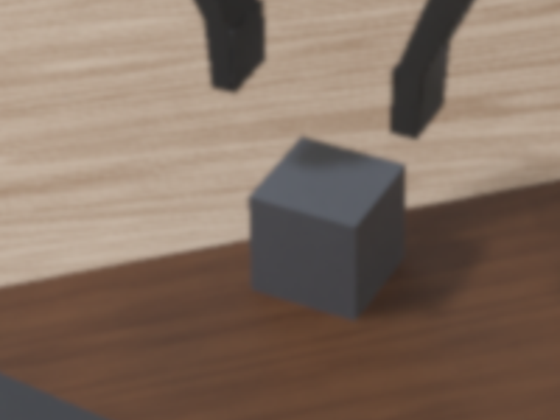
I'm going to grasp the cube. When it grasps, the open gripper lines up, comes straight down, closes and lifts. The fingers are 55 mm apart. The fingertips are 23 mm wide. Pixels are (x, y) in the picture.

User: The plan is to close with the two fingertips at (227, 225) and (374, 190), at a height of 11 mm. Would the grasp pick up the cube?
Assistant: No
